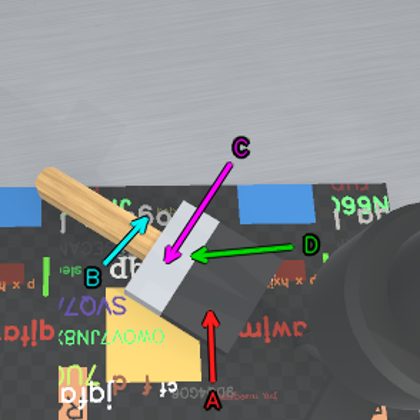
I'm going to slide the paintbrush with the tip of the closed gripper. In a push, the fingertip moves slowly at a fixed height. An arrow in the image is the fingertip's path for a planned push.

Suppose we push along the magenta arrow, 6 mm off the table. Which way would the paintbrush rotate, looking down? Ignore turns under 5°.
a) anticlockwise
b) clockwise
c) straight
c
